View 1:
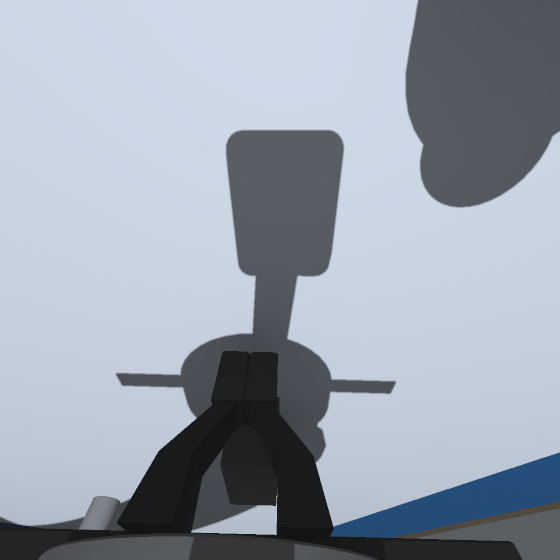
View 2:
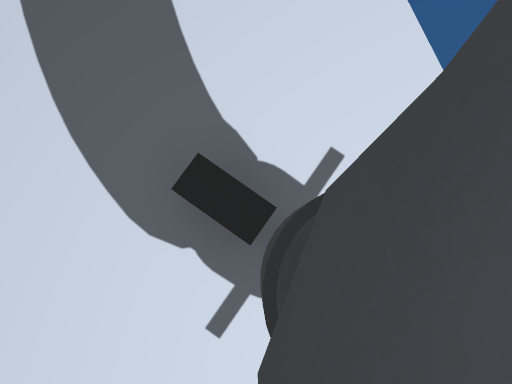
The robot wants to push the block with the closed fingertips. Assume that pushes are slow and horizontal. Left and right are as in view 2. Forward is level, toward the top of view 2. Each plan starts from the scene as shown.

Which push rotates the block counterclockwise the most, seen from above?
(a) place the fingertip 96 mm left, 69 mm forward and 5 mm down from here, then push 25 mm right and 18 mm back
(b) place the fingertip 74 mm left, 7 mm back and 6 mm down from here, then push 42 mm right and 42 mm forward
(b)
